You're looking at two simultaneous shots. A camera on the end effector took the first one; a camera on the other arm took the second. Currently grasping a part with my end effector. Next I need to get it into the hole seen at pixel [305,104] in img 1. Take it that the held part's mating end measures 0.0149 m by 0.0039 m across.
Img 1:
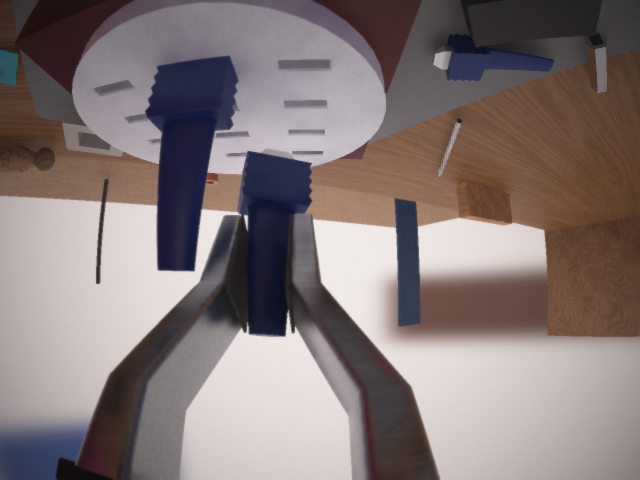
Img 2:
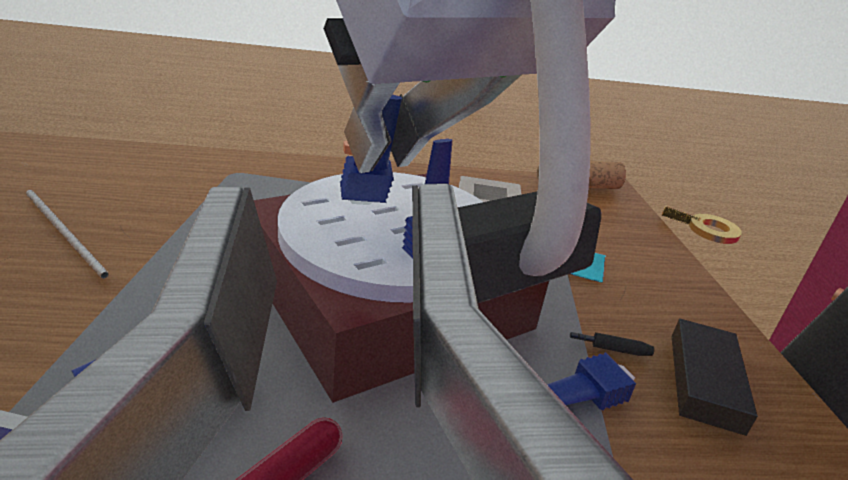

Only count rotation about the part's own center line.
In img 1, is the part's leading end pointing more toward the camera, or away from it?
Away
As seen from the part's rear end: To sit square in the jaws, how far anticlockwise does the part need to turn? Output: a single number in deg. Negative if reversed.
19
